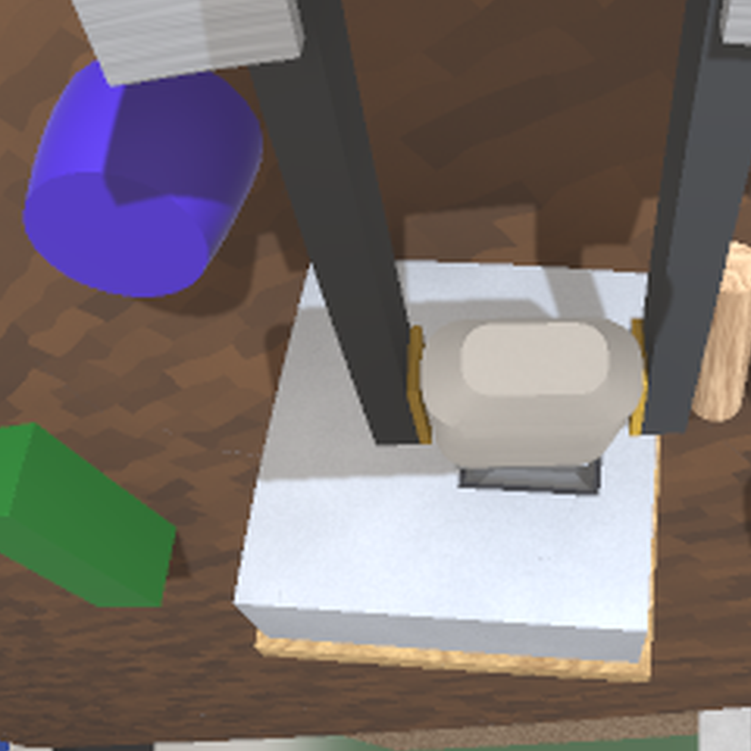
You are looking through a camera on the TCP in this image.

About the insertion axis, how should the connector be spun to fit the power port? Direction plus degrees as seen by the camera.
CW 7°

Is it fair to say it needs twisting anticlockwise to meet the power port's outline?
No

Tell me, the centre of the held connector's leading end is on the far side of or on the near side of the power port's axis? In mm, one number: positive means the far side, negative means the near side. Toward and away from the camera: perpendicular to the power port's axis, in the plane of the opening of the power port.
-1

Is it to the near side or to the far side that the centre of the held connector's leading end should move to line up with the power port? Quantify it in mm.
far side, 1 mm

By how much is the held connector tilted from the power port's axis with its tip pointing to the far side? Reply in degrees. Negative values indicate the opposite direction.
18

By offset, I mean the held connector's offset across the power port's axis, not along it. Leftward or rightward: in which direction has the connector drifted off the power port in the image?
Leftward

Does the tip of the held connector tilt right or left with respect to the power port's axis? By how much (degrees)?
left, 3 degrees

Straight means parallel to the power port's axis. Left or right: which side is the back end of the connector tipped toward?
Right
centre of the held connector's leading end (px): [520, 439]
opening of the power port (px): [531, 459]
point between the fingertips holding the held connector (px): [529, 407]
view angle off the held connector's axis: 11 degrees
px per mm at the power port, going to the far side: 5.1
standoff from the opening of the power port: 9 mm
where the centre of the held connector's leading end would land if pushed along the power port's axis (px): [522, 463]
